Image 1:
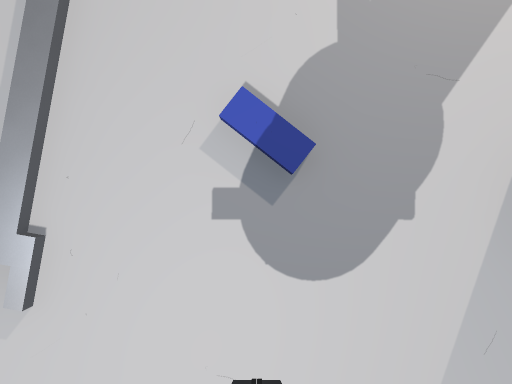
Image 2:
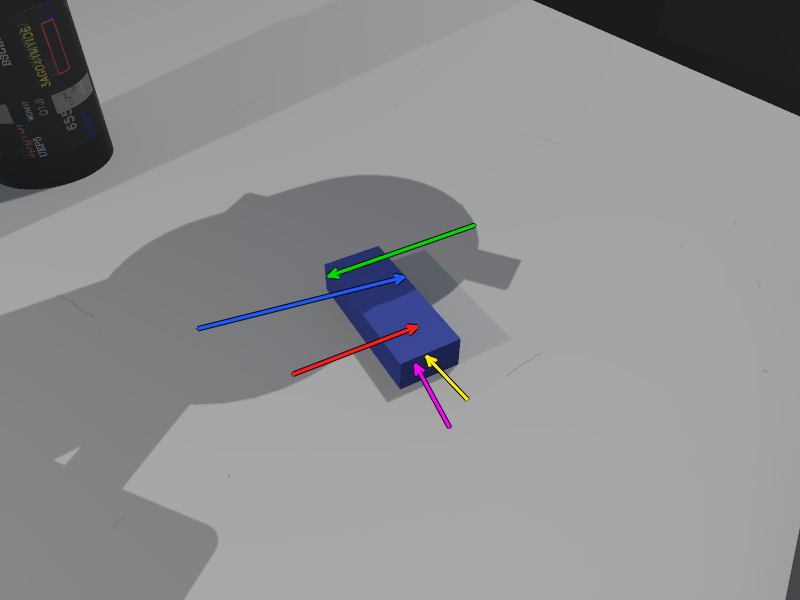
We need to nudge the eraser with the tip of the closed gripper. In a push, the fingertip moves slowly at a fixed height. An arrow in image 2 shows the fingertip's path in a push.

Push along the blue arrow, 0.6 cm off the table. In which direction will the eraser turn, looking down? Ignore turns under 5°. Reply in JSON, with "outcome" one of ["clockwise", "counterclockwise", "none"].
{"outcome": "clockwise"}
